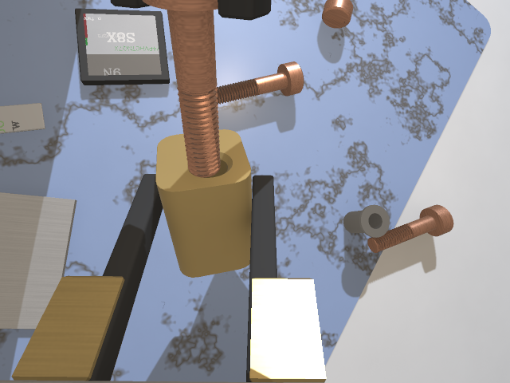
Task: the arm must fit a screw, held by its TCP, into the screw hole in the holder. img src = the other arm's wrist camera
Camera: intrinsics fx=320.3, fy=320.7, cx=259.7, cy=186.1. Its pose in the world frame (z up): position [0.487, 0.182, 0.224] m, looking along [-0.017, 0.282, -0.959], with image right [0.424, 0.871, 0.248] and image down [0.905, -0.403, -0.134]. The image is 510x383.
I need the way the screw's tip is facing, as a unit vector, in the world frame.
[0.62, -0.14, -0.77]
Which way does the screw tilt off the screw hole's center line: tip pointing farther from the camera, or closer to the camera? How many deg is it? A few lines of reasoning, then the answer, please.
If it were straight, the screw would be seen about 54° from end-on
It's seen about 50° from end-on
Its tail end leans 54 - 50 = 4° closer to the camera, so its tip points farther from the camera
Final answer: farther, 4°
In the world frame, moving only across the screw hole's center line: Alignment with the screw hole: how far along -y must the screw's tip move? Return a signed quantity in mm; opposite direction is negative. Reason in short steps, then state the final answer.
Move right ≈ 2.2 mm, along [0.29, 0.95, 0.11]
Move farther from the camera ≈ 2.9 mm, along [-0.66, 0.29, -0.69]
y: 2.2 × 0.95 + 2.9 × 0.29 = 2.9 mm
Final answer: -2.9
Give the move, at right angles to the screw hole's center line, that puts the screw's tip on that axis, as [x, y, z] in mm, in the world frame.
[-1.3, 2.9, -1.7]
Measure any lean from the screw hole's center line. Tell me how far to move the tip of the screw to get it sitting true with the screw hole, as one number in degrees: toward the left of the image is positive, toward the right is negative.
-2°
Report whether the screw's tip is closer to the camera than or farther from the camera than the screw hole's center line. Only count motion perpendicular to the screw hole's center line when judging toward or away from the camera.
closer
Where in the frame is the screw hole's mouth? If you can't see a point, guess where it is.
(210, 163)
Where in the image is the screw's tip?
(204, 167)
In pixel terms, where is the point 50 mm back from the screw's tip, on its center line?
(191, 21)
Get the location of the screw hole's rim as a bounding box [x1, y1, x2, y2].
[192, 154, 227, 174]
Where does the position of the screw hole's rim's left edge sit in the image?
(192, 166)
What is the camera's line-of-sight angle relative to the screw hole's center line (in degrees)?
55°
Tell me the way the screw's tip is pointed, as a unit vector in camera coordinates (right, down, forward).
[-0.05, 0.72, 0.69]
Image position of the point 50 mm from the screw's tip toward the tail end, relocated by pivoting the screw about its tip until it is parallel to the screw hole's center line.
(183, 17)
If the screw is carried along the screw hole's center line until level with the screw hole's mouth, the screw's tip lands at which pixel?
(204, 169)
